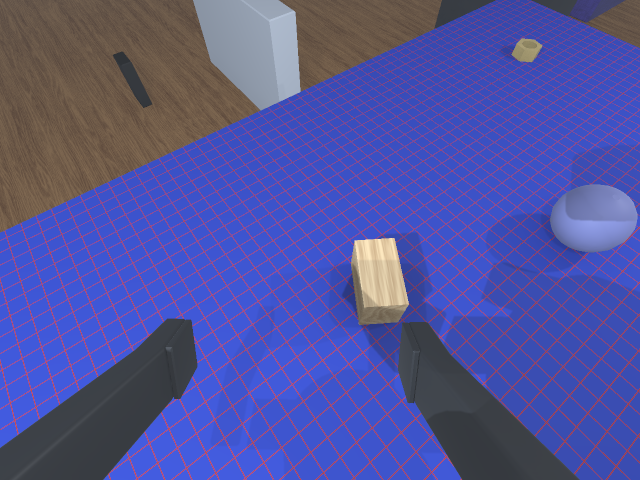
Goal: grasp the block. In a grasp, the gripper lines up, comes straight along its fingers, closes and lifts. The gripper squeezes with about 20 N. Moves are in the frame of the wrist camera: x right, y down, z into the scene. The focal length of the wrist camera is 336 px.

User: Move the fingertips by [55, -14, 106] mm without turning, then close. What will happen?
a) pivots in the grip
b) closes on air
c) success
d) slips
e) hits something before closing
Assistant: c

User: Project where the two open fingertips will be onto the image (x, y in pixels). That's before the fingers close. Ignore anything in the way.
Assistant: [331, 276] and [442, 277]

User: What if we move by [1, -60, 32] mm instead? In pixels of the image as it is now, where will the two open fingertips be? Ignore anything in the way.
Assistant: [221, 194] and [384, 195]

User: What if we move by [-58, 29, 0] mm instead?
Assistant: [40, 420] and [243, 424]
